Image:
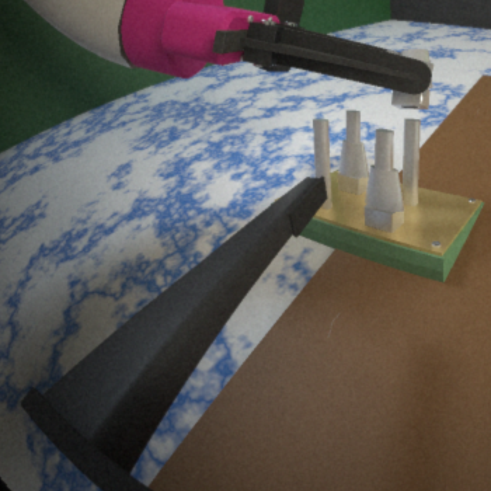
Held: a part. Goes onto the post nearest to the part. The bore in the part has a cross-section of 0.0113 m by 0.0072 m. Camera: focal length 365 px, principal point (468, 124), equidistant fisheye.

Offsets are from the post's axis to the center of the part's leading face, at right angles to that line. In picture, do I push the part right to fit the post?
Yes

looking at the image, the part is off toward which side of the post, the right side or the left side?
the left side

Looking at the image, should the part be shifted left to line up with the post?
No

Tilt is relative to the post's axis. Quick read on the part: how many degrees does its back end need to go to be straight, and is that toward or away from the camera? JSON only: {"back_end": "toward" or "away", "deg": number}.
{"back_end": "toward", "deg": 21}
